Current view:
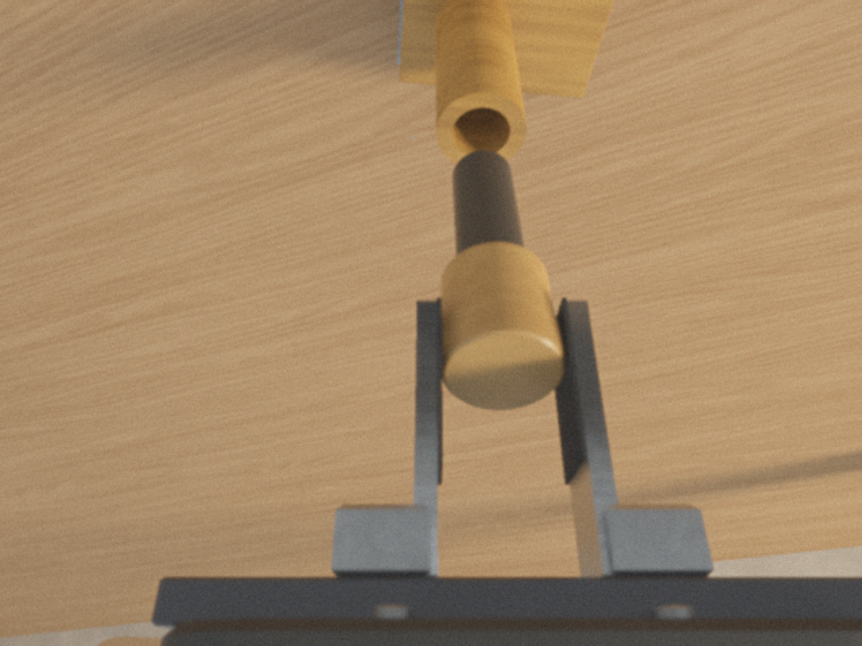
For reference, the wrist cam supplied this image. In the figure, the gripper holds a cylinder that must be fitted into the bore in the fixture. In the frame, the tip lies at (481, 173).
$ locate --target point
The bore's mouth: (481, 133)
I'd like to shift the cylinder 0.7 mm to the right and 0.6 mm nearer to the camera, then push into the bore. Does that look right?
Not yet. Swing the cylinder's tail end 7 deg further from the camera, pivoting on its tip. Then make that move, and guide it straight in.
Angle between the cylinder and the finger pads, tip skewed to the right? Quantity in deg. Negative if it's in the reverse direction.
0
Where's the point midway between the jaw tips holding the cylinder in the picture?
(497, 318)
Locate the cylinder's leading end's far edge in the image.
(483, 192)
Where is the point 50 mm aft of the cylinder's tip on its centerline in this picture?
(497, 318)
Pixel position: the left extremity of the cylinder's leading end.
(458, 175)
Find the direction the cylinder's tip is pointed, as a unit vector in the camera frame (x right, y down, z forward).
[0.00, -0.71, 0.70]
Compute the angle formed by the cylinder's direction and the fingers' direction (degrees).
14 deg
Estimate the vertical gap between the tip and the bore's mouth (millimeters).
15.2 mm
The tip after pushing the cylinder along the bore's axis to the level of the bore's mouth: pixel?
(478, 135)
